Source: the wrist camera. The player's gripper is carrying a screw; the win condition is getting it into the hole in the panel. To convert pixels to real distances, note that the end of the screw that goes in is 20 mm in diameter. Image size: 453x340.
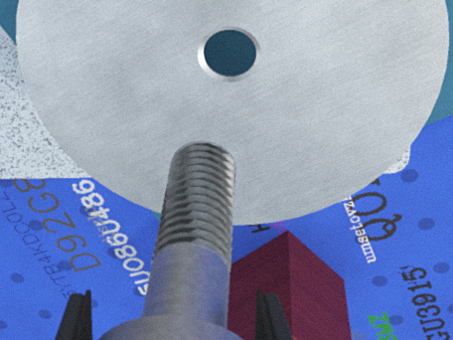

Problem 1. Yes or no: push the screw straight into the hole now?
No. Move the screw 5 mm to the right and 2 mm away from the viewer. Then slide it straight in.
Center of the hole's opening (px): (229, 55)
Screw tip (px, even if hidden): (203, 166)
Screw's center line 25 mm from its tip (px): (196, 223)
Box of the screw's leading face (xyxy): [173, 141, 233, 189]
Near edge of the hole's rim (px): (232, 31)
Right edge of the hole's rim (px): (256, 57)
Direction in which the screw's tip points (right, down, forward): [0.11, -0.54, 0.84]
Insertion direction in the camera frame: [0.11, -0.54, 0.84]
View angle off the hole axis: 28 degrees
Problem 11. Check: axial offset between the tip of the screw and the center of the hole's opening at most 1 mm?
No
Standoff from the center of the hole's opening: 75 mm
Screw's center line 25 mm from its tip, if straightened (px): (196, 223)
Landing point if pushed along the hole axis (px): (217, 48)
